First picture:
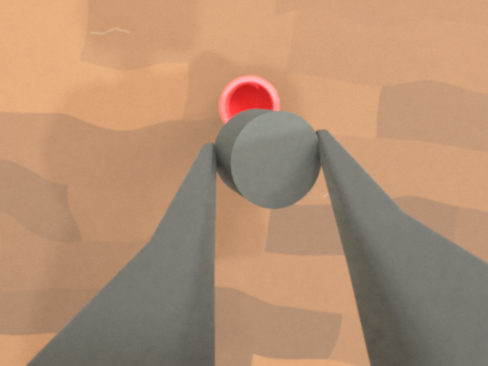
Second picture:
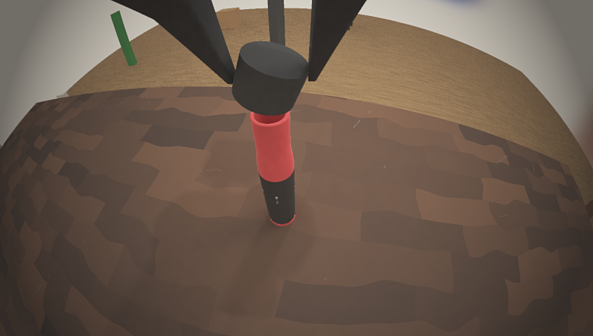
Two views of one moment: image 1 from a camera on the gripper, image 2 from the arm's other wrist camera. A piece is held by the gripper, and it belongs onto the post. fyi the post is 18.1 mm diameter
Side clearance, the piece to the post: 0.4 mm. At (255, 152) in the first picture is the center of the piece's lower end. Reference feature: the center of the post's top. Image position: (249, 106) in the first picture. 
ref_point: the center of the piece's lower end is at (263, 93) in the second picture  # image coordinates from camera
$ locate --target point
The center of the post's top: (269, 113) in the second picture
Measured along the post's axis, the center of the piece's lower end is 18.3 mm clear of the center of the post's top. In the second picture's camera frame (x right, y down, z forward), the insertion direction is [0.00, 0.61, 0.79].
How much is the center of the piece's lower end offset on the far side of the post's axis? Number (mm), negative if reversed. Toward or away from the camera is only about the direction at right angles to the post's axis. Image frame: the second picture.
-11.9
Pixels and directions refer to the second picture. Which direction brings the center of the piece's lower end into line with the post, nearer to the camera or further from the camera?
Further
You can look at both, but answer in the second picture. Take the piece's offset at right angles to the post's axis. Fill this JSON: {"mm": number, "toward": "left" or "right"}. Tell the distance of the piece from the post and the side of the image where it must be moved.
{"mm": 1.4, "toward": "right"}
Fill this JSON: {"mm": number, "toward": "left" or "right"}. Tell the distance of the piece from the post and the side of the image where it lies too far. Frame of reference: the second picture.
{"mm": 1.4, "toward": "left"}
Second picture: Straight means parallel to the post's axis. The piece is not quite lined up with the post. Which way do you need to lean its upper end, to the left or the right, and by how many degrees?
To the left, 20°
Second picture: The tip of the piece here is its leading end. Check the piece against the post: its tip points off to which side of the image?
Left
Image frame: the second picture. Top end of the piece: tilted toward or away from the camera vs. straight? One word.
toward
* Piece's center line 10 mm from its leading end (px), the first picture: (269, 157)
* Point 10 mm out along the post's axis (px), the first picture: (248, 107)
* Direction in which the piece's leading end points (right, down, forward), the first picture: [-0.32, -0.19, 0.93]
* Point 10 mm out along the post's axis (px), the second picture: (267, 94)
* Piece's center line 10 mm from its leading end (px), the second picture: (271, 71)
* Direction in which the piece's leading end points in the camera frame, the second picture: [-0.35, 0.53, 0.77]
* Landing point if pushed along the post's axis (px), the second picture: (268, 131)
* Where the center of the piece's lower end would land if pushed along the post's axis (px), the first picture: (255, 145)
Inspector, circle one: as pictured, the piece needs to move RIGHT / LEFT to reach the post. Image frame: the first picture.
Left
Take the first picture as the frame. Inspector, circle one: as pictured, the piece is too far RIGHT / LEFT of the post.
Right
